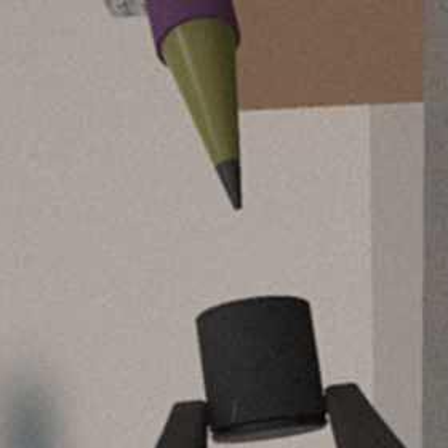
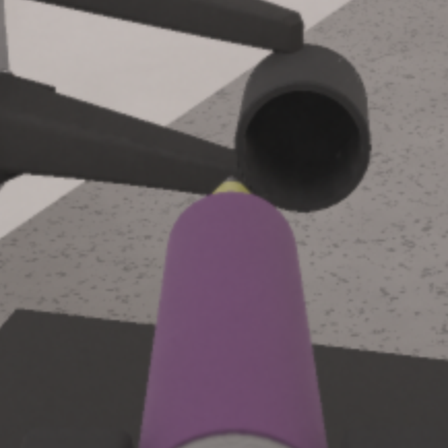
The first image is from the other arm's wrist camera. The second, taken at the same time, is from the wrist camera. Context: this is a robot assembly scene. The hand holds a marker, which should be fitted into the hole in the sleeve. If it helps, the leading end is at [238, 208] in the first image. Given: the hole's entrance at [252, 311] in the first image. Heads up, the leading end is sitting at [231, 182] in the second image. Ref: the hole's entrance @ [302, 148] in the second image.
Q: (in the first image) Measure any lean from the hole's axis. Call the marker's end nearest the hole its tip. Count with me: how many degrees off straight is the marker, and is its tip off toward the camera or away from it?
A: 3.8 degrees, toward the camera.
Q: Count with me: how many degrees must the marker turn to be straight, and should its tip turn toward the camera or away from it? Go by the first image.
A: 3.8 degrees, away from the camera.
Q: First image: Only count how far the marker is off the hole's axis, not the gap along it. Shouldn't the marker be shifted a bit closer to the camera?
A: No
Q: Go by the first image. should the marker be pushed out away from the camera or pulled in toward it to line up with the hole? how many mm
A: pushed out away from the camera, 11.0 mm
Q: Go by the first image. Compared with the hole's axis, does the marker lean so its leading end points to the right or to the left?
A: Right
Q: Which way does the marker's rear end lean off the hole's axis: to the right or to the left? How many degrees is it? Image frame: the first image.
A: Left, 5.0 deg
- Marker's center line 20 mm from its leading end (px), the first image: [215, 115]
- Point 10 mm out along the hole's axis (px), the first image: [245, 264]
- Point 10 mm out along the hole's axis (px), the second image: [301, 168]
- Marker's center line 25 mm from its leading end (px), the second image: [232, 229]
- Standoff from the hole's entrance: 0.0177 m
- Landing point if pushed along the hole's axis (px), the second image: [238, 146]
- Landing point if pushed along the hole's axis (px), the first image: [250, 297]
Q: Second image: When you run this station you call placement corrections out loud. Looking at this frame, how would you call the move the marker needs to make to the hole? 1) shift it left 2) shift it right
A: 2
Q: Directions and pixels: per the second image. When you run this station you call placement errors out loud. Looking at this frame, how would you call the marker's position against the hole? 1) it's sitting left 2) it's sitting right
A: 1
